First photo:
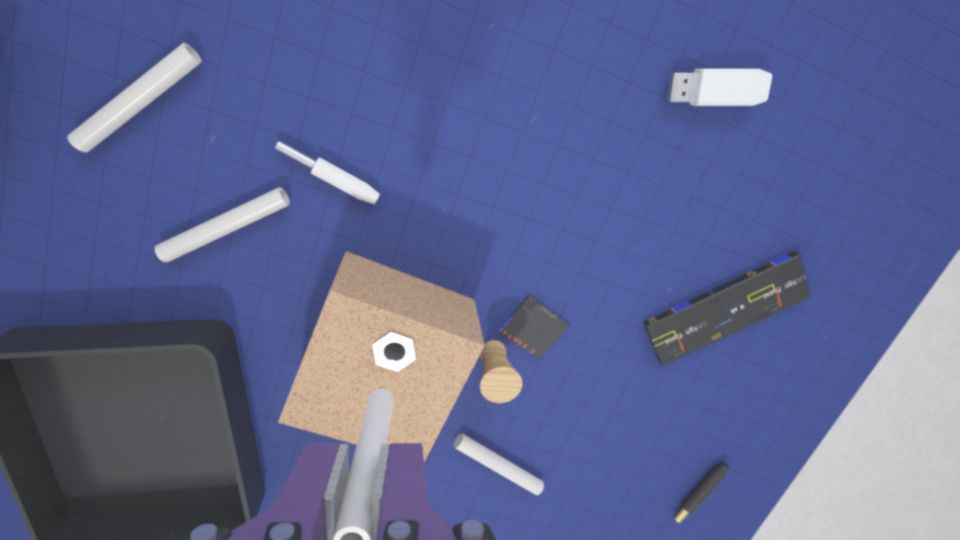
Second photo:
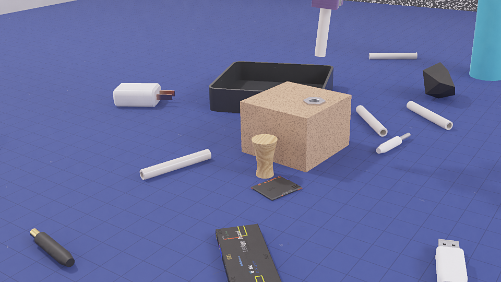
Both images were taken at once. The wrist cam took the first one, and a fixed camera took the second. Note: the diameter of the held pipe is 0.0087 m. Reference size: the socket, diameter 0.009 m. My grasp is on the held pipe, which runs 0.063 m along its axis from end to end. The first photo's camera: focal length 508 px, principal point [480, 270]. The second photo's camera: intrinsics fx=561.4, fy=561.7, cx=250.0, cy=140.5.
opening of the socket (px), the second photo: [314, 100]
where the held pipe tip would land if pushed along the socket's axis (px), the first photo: [387, 345]
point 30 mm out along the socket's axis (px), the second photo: [315, 65]
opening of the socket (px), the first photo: [394, 352]
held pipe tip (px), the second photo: [319, 55]
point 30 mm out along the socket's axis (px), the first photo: [390, 394]
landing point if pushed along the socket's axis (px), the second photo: [318, 99]

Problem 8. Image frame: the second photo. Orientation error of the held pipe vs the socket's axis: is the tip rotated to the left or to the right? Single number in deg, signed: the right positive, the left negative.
-6

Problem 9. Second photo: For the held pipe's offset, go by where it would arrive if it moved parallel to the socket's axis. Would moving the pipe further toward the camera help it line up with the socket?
Yes

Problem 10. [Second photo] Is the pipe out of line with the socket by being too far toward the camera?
No
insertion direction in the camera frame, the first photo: [-0.11, -0.37, 0.92]
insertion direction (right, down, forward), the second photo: [0.02, 0.92, 0.40]
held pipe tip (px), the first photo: [381, 399]
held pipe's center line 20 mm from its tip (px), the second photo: [323, 31]

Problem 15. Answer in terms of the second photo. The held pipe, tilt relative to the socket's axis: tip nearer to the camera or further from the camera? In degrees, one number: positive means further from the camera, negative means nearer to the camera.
-1

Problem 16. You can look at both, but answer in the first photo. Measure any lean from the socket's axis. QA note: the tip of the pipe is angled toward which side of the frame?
Right

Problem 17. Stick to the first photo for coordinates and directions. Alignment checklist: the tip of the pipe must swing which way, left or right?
left
